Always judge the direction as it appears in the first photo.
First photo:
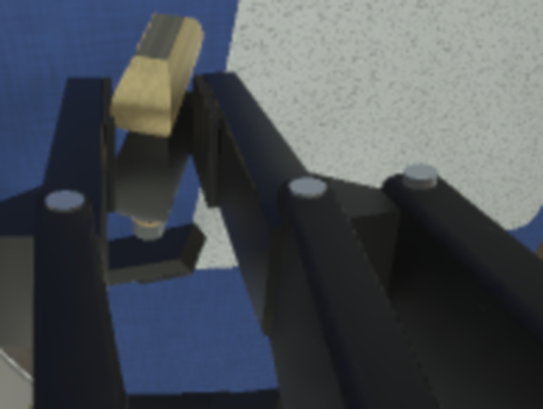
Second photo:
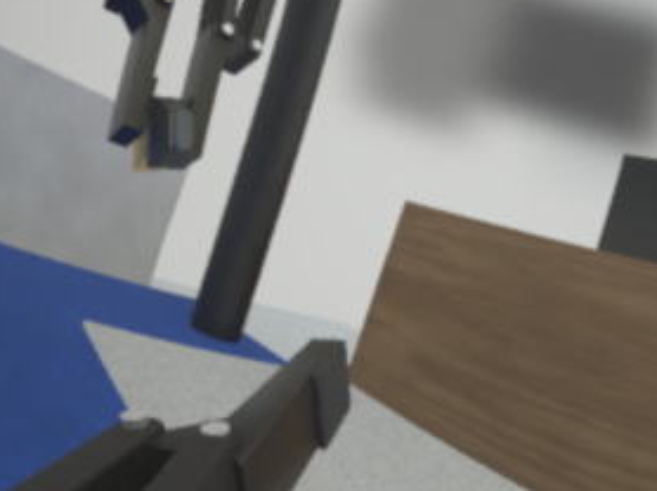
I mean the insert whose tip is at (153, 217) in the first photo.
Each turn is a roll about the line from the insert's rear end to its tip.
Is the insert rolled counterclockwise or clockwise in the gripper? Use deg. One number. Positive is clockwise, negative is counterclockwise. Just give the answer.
18
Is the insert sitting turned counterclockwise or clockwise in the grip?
Clockwise
